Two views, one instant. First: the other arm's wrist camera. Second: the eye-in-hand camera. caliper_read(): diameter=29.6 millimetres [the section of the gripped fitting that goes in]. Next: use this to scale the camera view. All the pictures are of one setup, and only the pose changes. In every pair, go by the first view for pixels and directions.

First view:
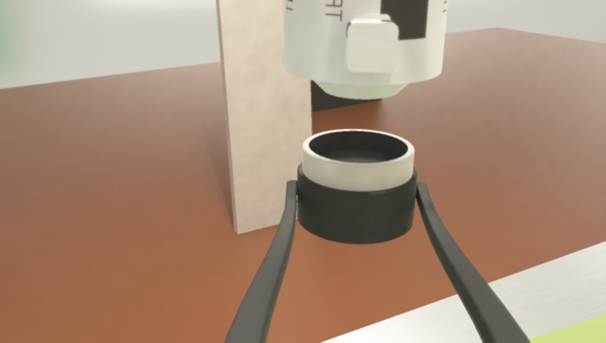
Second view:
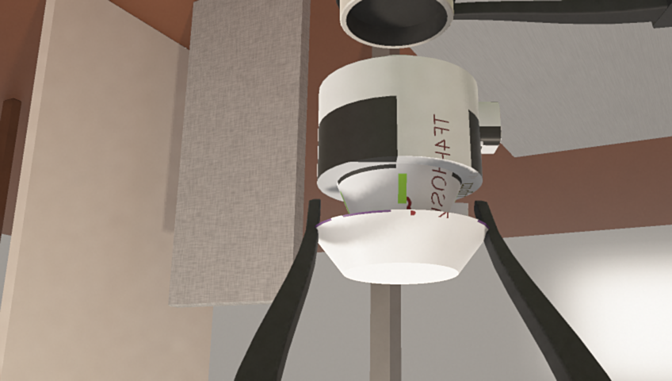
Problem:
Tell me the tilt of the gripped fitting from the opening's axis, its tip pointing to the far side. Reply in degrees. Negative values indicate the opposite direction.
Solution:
0.0
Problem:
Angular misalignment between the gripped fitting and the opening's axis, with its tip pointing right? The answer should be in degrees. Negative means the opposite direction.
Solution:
0.0
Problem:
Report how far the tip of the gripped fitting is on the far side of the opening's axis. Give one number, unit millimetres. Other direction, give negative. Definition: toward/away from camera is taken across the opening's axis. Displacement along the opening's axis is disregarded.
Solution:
0
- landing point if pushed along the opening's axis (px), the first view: [358, 145]
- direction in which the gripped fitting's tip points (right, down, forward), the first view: [-0.01, 0.93, 0.37]

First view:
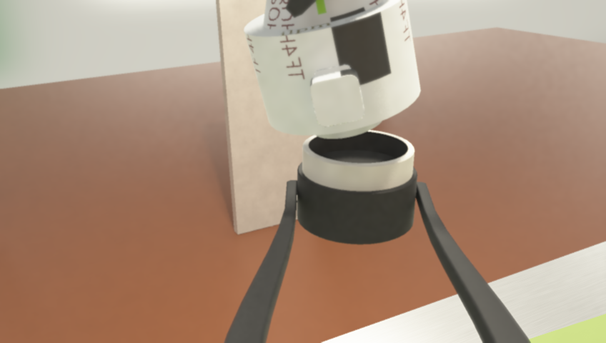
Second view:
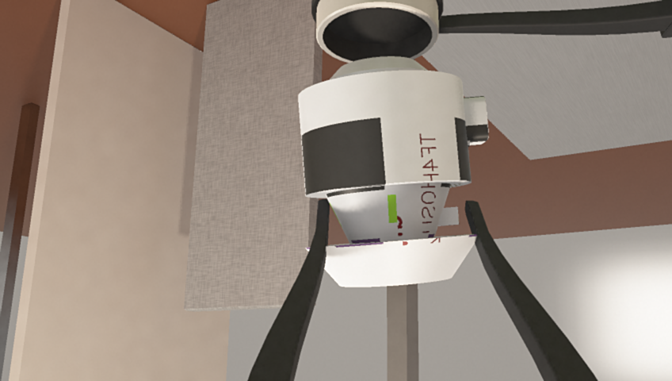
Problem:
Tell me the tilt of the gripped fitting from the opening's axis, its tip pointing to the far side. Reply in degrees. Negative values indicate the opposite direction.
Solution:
5.7
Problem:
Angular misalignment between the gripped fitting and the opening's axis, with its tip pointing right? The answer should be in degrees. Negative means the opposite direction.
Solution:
13.2
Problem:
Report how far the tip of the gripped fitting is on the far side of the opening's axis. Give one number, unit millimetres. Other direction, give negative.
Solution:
0
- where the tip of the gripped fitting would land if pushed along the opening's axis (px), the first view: [346, 145]
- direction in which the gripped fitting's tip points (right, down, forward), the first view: [0.23, 0.88, 0.43]

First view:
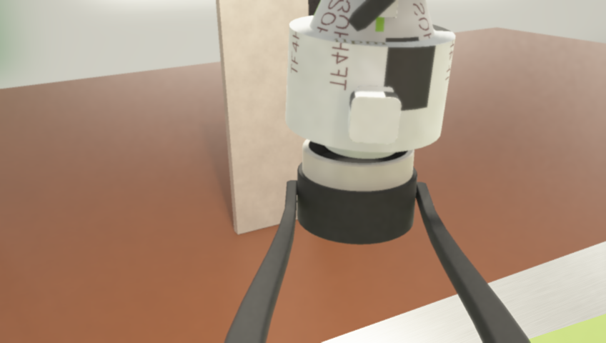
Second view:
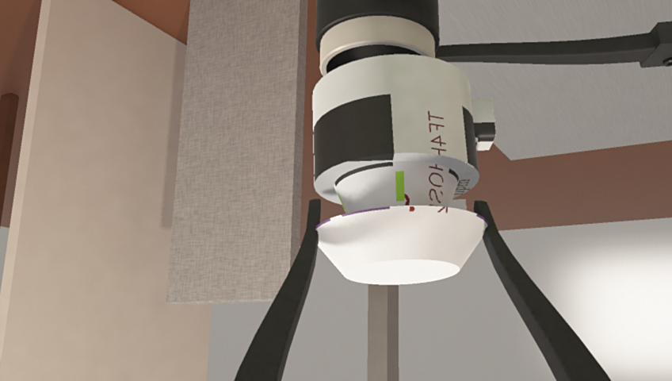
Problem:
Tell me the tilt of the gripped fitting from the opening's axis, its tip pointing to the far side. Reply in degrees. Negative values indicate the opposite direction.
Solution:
2.2
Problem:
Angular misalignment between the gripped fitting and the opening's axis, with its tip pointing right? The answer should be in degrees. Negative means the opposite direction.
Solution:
-2.6
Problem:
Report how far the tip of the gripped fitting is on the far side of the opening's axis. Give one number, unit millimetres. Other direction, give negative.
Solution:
-3
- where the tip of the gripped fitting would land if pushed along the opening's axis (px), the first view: [360, 149]
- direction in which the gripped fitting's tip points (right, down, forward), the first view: [-0.05, 0.91, 0.41]

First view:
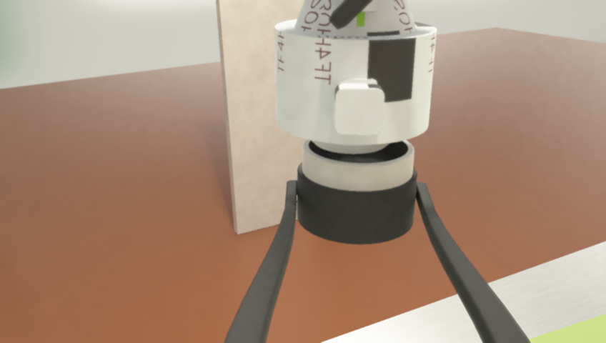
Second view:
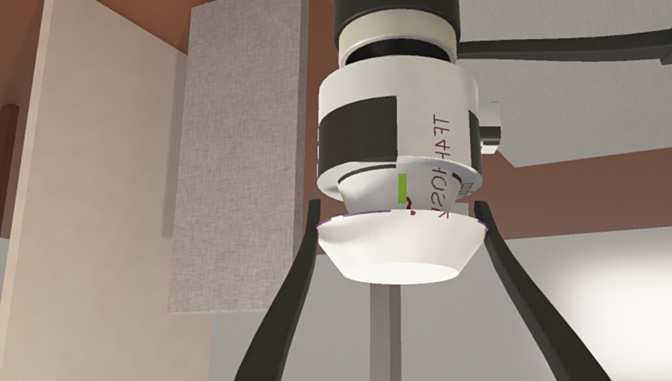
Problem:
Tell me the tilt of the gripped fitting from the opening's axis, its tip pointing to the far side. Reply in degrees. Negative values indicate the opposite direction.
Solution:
-0.2
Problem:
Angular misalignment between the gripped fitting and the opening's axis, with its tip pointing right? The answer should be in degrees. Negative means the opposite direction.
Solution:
0.1
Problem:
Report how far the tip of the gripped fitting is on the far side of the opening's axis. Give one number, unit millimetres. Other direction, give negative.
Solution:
0
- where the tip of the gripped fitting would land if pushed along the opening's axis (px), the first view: [350, 145]
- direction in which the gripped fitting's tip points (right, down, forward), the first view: [-0.01, 0.93, 0.36]

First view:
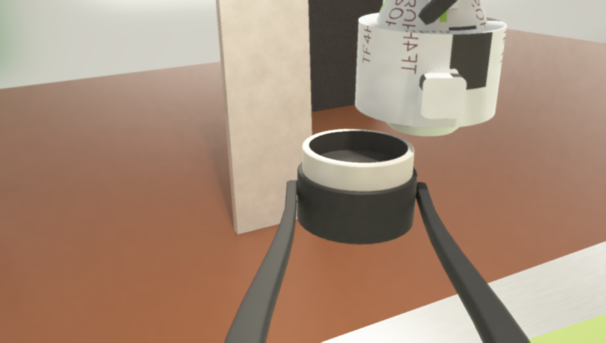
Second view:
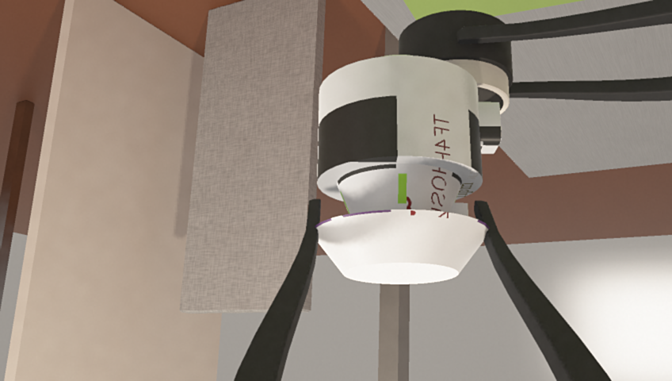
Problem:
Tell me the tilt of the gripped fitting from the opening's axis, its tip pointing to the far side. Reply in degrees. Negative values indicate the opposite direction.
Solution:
1.0
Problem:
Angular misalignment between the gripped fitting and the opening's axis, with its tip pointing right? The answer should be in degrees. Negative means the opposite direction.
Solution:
-0.1
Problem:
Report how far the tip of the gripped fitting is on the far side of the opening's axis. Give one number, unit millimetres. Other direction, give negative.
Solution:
23
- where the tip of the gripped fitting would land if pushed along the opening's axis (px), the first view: [421, 126]
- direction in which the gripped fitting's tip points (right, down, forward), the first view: [-0.01, 0.92, 0.38]
